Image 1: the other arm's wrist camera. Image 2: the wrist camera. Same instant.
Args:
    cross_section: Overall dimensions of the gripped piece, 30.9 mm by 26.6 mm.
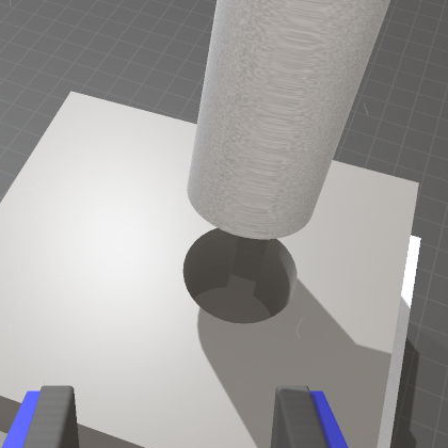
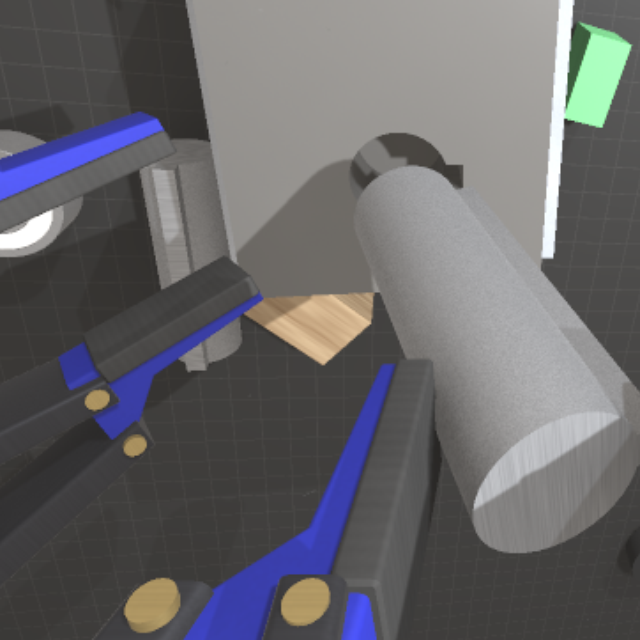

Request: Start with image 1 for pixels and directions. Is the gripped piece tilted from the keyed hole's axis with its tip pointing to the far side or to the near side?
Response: near side
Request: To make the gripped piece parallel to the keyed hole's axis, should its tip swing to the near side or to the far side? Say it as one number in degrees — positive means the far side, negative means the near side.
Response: 14
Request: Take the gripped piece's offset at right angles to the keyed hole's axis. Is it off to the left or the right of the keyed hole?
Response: left
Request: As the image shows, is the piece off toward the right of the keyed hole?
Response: No
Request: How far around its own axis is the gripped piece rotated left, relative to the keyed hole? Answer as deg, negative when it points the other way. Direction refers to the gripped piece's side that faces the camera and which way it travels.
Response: -8
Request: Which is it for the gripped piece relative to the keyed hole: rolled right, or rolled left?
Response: right
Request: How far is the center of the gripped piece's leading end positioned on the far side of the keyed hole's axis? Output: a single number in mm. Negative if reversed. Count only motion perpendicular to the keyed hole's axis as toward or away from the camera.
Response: 2.5
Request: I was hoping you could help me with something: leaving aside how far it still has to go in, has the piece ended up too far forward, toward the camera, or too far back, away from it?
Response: back
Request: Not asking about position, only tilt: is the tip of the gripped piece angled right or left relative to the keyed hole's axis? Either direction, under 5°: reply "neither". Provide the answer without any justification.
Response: neither
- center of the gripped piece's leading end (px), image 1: [250, 195]
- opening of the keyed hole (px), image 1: [240, 271]
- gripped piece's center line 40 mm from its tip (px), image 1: [300, 2]
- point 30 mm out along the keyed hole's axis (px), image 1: [256, 195]
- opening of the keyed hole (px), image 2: [399, 178]
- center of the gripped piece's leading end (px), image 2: [407, 215]
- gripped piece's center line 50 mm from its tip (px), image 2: [473, 331]
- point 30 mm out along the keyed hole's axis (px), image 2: [398, 227]
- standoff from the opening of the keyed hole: 26.6 mm
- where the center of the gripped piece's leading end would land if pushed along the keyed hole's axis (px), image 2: [407, 173]
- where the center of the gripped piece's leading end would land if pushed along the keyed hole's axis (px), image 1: [236, 262]
